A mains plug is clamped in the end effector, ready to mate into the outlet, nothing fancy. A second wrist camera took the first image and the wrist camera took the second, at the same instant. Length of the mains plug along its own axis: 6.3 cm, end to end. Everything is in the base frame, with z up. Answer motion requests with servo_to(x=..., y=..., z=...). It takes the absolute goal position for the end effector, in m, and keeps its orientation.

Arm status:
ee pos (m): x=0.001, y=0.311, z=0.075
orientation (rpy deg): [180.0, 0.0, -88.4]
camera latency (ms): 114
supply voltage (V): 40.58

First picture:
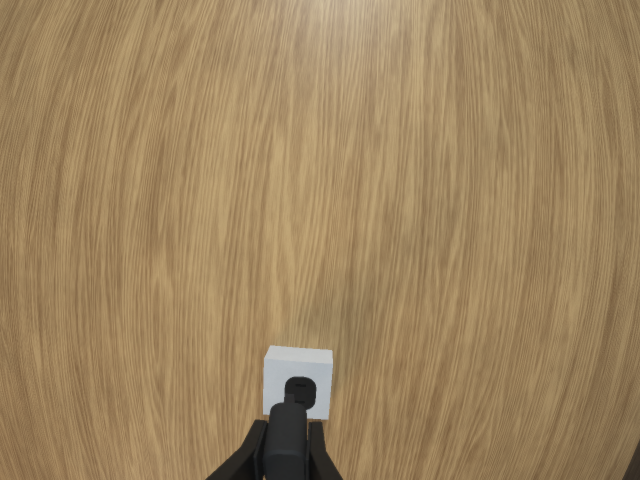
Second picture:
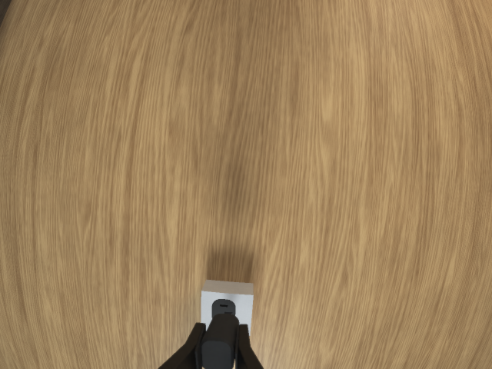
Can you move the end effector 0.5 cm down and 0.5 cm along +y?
servo_to(x=0.001, y=0.316, z=0.070)
